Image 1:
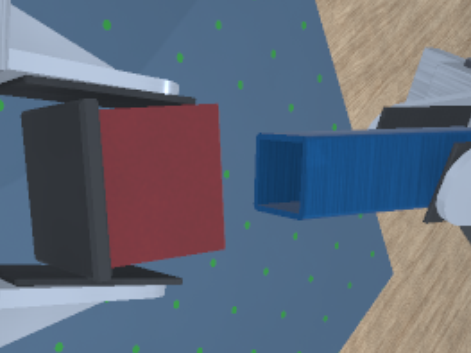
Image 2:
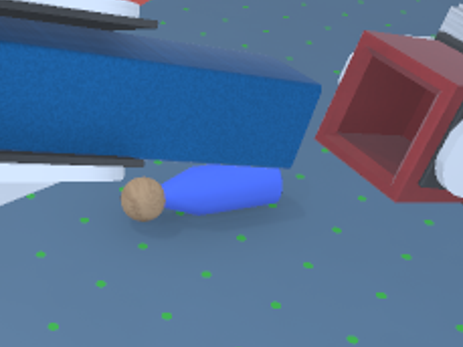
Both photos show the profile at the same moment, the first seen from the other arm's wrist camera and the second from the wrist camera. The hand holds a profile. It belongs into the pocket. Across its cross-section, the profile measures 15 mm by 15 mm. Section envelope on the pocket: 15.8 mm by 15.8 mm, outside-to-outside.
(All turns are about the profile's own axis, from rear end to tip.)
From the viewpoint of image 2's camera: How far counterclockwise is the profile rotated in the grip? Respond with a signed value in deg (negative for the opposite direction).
-19
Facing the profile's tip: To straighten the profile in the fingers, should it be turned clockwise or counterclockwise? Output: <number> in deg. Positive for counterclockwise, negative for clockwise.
-19
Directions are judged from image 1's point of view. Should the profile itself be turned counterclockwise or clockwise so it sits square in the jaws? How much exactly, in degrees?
clockwise, 19°
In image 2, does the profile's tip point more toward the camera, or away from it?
away
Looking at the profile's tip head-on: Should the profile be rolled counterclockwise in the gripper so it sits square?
no
